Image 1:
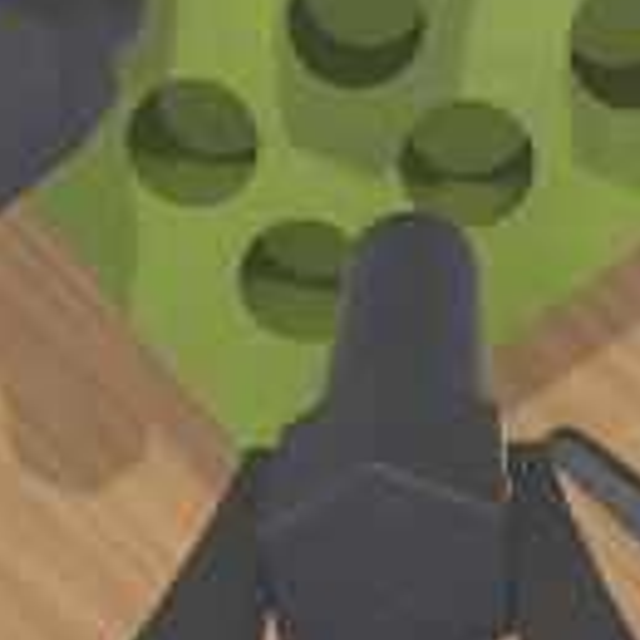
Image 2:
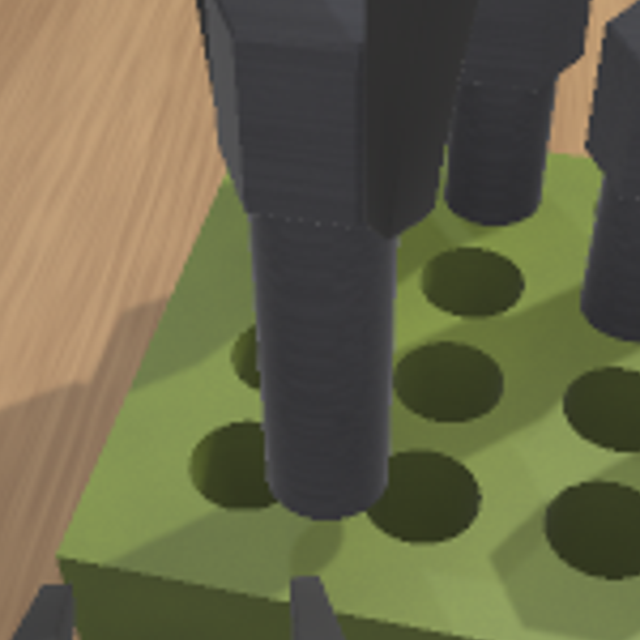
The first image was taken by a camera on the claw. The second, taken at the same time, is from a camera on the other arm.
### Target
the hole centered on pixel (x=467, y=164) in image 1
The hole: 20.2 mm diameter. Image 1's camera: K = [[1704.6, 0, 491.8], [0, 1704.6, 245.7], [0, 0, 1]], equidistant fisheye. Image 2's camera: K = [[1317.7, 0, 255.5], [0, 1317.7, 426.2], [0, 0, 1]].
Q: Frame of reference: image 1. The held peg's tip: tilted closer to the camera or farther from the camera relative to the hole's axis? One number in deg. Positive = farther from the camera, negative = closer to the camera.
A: 0
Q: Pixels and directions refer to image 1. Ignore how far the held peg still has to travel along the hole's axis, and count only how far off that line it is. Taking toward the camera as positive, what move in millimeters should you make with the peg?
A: 14.2 mm
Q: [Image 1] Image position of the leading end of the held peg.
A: x=411, y=275
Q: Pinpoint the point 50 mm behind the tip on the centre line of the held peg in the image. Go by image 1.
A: x=400, y=422
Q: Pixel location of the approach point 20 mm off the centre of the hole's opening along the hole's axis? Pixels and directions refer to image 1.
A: x=467, y=206
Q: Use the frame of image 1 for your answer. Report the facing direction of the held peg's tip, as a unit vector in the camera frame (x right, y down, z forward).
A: [-0.02, -0.33, 0.94]
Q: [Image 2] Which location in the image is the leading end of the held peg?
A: x=327, y=471
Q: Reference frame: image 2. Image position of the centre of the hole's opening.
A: x=421, y=495
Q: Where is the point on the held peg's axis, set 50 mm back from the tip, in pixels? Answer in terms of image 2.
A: x=323, y=239
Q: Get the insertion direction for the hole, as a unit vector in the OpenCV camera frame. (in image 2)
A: [0.05, 0.65, 0.75]
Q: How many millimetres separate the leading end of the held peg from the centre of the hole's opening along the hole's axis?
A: 10.0 mm
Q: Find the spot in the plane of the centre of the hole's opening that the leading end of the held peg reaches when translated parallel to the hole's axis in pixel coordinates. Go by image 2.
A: x=327, y=509
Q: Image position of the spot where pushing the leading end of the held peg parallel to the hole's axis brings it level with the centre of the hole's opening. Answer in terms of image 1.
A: x=413, y=252
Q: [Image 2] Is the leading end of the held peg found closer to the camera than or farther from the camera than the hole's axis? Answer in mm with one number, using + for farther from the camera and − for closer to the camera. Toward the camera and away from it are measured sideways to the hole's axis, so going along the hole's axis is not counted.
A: -3.5
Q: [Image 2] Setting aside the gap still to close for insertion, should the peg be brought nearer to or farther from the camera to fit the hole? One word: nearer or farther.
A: farther
